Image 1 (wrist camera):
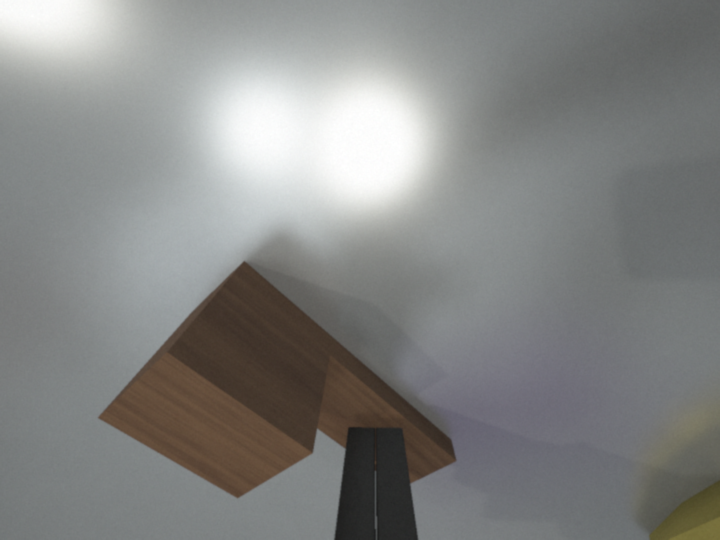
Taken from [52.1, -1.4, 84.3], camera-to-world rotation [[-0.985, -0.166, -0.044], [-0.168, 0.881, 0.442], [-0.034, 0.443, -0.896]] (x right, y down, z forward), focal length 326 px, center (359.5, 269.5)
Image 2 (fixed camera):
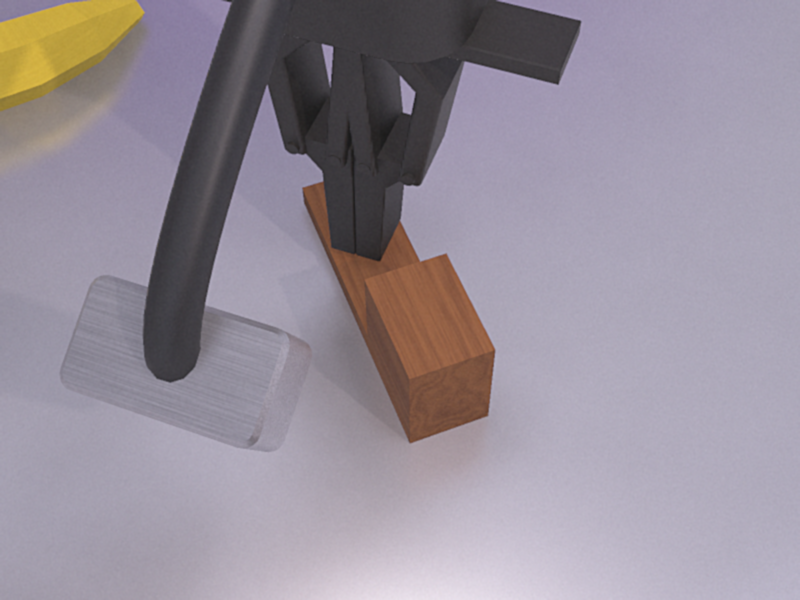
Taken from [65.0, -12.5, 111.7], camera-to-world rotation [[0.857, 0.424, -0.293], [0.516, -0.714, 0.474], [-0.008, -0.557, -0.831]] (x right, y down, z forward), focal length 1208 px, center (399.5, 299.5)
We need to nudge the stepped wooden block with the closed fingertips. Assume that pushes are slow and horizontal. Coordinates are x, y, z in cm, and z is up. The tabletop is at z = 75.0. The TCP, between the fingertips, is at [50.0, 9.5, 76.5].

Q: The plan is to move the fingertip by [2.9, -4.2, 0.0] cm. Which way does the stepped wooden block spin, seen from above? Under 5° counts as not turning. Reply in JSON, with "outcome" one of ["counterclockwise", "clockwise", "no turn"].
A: {"outcome": "counterclockwise"}

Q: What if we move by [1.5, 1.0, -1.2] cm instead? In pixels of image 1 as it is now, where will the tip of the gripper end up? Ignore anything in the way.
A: [334, 428]

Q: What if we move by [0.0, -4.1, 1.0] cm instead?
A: [402, 388]

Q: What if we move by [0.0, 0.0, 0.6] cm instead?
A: [375, 464]

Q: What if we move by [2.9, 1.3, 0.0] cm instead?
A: [293, 457]
